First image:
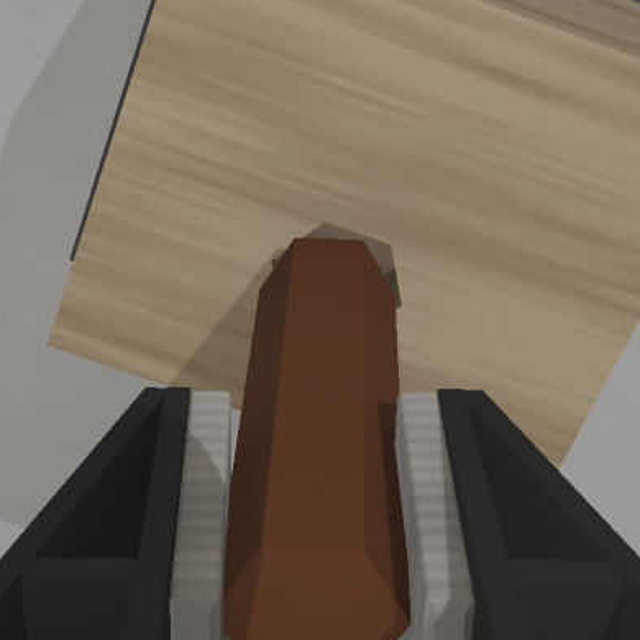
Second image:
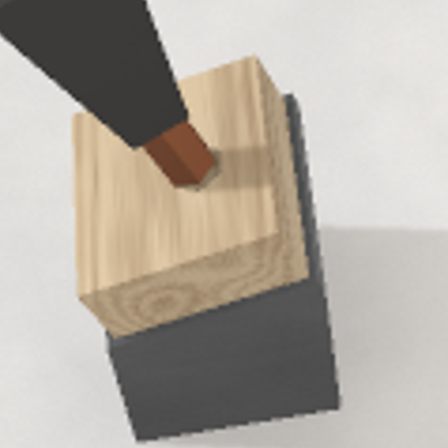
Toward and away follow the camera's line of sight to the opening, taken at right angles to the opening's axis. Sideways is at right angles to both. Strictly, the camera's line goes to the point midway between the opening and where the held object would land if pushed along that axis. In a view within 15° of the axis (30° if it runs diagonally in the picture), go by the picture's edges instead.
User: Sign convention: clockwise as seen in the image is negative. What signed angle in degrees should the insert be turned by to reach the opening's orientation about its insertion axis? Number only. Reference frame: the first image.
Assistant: -18.2

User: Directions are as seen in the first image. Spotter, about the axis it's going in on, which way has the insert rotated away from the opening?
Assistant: Counterclockwise

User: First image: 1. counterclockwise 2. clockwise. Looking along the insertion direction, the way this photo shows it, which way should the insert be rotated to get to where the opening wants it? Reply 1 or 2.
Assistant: 2

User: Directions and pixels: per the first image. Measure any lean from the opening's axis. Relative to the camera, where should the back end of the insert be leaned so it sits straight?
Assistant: Away from the camera

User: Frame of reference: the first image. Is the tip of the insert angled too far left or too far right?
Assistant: Too far left

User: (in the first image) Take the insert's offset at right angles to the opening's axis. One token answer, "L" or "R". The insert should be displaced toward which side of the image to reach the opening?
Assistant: R
